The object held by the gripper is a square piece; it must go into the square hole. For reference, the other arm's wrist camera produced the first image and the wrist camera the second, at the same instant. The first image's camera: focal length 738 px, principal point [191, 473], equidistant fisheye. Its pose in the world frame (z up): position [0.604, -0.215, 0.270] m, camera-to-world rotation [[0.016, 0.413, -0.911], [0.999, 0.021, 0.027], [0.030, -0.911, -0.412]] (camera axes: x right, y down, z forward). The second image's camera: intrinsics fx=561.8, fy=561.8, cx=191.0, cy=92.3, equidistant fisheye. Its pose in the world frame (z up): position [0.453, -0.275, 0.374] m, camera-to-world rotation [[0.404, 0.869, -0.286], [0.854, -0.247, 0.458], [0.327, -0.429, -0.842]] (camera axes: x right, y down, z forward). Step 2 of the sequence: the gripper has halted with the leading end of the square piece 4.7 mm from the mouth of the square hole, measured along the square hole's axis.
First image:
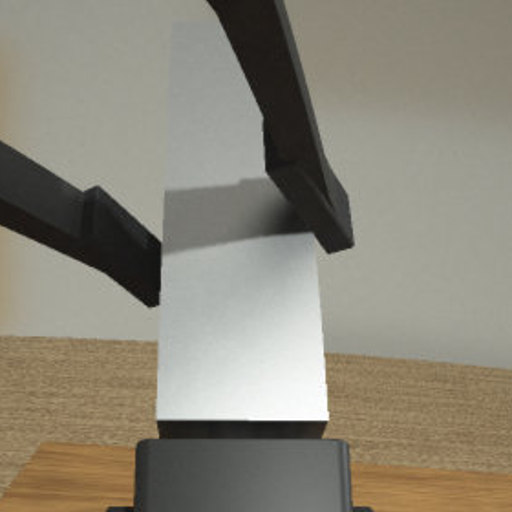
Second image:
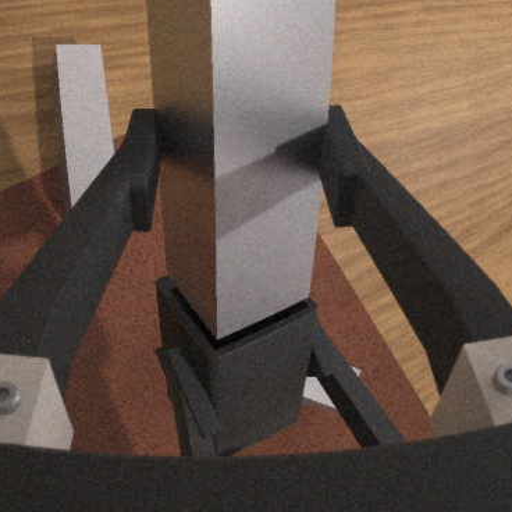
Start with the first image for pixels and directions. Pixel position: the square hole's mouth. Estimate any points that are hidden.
[239, 472]
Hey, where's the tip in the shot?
[239, 450]
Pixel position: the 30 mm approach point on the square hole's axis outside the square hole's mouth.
[237, 344]
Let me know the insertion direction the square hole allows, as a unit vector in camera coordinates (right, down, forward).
[-0.01, 0.95, -0.32]
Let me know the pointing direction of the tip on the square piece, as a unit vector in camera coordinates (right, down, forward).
[-0.01, 0.95, -0.32]
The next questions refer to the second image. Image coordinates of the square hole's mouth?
[234, 294]
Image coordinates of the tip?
[236, 285]
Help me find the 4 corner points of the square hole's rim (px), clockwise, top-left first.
[164, 281], [250, 248], [309, 306], [215, 350]
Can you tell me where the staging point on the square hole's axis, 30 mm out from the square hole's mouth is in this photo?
[236, 222]
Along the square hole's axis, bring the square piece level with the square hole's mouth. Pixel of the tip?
[236, 296]
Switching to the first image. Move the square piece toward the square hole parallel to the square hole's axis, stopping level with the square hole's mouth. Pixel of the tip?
[239, 471]
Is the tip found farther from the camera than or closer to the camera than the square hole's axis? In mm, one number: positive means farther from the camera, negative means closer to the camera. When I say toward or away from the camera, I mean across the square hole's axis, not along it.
-0.7
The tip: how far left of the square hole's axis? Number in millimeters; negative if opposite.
0.0
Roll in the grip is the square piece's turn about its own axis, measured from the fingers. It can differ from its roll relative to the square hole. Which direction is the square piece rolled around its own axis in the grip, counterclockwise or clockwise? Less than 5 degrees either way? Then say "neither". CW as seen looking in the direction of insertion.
counterclockwise
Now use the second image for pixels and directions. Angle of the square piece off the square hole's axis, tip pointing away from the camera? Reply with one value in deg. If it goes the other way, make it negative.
0
